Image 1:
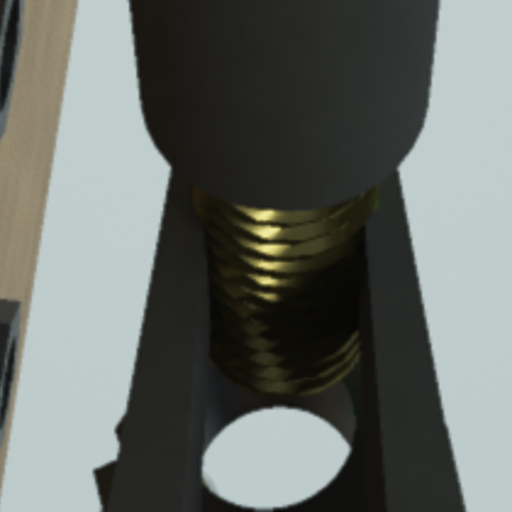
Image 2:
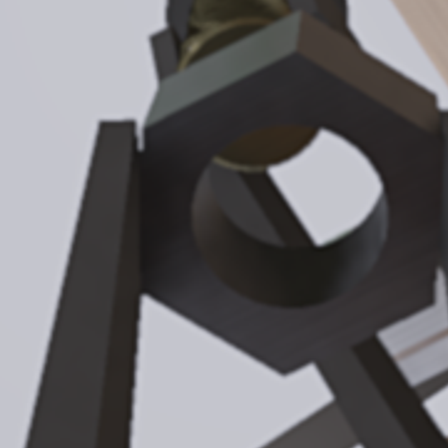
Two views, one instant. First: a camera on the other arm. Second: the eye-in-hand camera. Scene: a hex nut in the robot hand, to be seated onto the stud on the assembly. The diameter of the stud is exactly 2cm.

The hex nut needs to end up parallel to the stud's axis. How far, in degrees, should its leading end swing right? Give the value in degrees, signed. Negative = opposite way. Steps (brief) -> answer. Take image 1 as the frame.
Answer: Leading end at (267, 423)
10 mm back along its center line: (273, 460)
If it were straight, that would be at (268, 459)
The difference has a component of 5.3 px right
At about 8.09 px/mm, that's 5.3 / 8.09 = 0.7 mm
Its rear end leans asin(0.7 / 10) = 4° that way, so its leading end points left
Final answer: 4
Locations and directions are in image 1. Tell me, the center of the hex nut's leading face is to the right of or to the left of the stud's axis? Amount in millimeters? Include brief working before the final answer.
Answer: Leading end at (267, 423), stud at (284, 325)
Gap along the axis ≈ 10.8 mm
Pushed straight on, it lands at (267, 381)
Its miss has a component of 18.0 px left
Scale that way ≈ 8.65 px/mm
Offset = 18.0 / 8.65 = 2.1 mm
Final answer: 2.1 mm left
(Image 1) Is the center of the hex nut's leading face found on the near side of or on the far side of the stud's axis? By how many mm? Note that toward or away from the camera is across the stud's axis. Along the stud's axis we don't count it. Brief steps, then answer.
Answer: Leading end at (267, 423), stud at (284, 325)
Gap along the axis ≈ 10.8 mm
Pushed straight on, it lands at (267, 381)
Its miss has a component of 55.5 px to the near side
Scale that way ≈ 7.98 px/mm
Offset = 55.5 / 7.98 = 7.0 mm
Final answer: 7.0 mm to the near side
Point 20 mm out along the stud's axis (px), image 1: (284, 402)
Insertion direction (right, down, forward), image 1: [0.00, -0.67, -0.74]
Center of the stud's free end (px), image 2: (253, 96)
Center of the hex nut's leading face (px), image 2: (295, 163)
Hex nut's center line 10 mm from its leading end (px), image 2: (292, 194)
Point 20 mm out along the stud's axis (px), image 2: (250, 142)
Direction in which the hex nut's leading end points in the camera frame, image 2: [0.02, -0.22, 0.98]
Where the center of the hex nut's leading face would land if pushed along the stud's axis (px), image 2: (294, 137)
